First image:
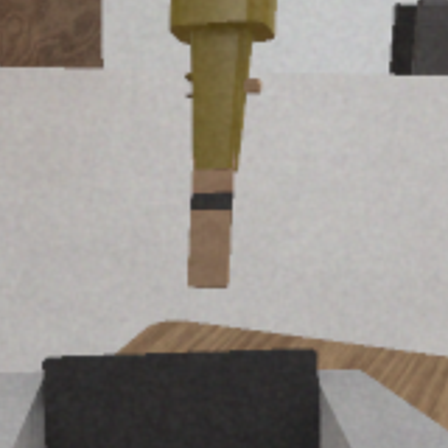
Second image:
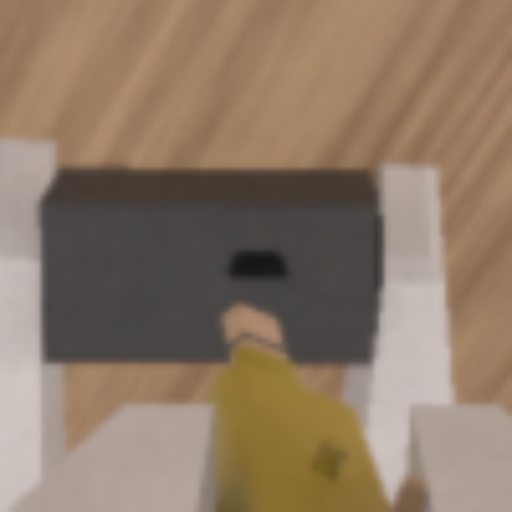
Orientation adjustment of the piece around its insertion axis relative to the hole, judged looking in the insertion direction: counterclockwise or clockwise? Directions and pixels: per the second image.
counterclockwise
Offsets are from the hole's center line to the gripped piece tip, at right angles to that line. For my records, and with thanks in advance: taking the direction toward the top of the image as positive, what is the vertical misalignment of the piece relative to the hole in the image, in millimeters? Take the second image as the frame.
-3.0 mm
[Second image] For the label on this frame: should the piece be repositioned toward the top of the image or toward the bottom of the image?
Top
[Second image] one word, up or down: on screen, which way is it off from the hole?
down
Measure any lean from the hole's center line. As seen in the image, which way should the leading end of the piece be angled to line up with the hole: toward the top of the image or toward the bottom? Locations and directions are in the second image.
bottom
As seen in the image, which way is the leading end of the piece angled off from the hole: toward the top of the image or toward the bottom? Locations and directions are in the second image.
top
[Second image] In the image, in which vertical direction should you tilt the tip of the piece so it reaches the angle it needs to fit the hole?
Down
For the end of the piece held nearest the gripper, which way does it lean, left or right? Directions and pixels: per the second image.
right
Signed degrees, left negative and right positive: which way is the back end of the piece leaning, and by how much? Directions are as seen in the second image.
+5°
